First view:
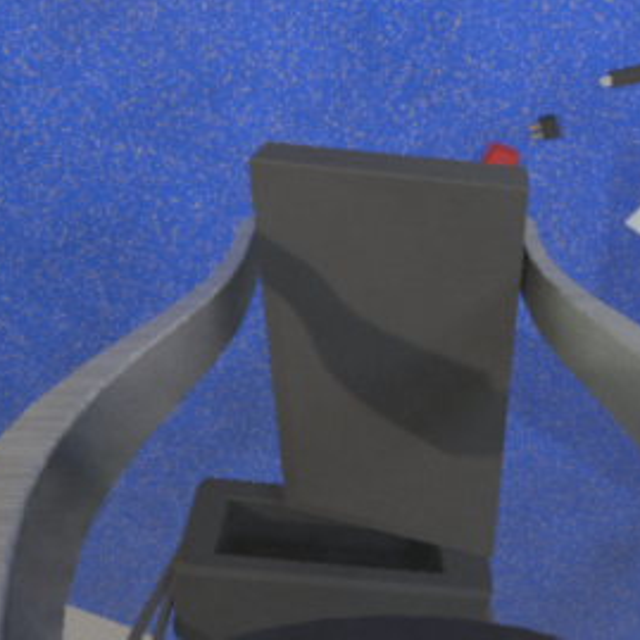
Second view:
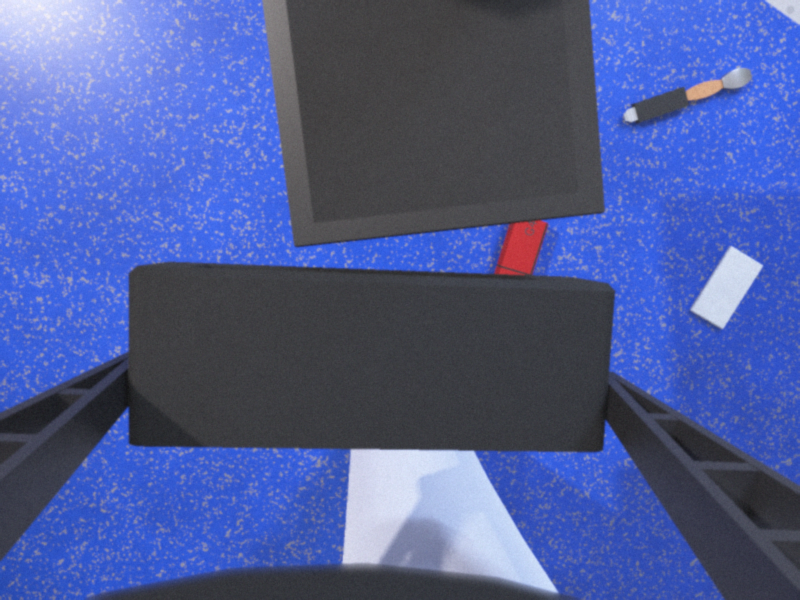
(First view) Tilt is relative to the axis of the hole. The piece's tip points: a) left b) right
b
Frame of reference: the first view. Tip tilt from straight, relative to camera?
2° away from the camera.
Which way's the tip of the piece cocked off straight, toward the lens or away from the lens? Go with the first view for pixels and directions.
Away
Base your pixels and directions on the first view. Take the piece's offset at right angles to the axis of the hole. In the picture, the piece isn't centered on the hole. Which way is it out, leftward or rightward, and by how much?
Rightward, 17 mm
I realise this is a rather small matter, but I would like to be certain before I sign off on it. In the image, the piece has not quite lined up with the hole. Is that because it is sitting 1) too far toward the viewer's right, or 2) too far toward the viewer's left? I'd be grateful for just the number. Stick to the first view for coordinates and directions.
1
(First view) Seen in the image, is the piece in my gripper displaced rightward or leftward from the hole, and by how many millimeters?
Rightward, 17 mm
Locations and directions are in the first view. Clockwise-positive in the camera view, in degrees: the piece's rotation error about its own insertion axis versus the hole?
12°
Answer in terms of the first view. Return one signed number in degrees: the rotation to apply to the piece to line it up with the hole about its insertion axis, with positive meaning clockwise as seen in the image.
-12
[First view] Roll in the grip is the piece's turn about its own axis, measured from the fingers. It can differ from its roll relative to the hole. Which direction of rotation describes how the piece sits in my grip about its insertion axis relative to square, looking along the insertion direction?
Clockwise
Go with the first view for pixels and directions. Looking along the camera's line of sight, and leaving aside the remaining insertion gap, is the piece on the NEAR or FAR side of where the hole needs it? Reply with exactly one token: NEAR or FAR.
FAR
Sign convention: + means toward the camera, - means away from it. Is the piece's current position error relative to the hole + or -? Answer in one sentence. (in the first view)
The error is -.
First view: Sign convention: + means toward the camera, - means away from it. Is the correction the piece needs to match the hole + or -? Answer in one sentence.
The correction is +.
